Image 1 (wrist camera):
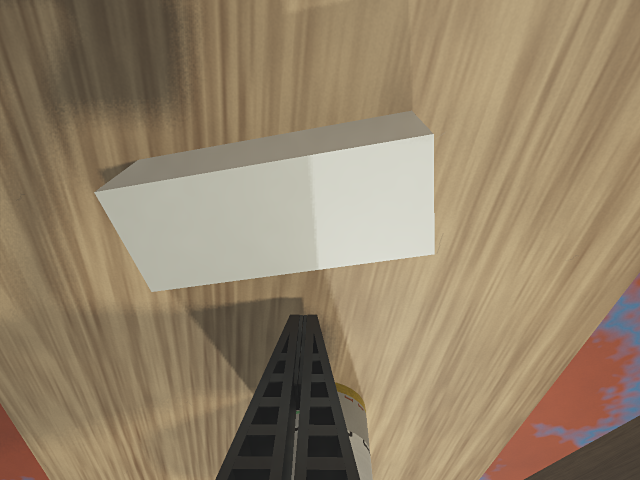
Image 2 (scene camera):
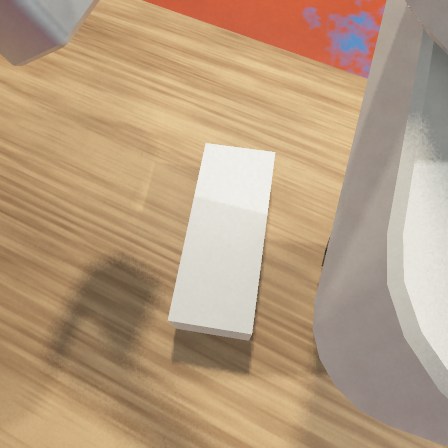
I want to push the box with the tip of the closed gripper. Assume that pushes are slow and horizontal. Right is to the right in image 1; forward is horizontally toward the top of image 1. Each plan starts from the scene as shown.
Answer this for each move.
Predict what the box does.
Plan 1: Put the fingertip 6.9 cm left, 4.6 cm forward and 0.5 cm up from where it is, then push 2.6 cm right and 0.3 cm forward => It slides along with almost no turn.
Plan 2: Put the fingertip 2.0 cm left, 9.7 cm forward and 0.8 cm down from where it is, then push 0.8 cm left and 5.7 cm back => It slides, and turns counterclockwise by about 40° (seen from above).
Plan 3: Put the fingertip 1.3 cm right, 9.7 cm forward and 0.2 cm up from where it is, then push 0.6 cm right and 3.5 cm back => It slides, and turns clockwise by about 20° (seen from above).
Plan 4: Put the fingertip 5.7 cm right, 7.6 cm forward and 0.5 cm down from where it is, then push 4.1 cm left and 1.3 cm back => It slides along with almost no turn.
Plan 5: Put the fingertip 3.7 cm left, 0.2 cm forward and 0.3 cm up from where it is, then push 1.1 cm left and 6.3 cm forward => It slides, and turns clockwise by about 40° (seen from above).
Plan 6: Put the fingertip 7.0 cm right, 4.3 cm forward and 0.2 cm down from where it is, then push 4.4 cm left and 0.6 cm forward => It slides along with almost no turn.
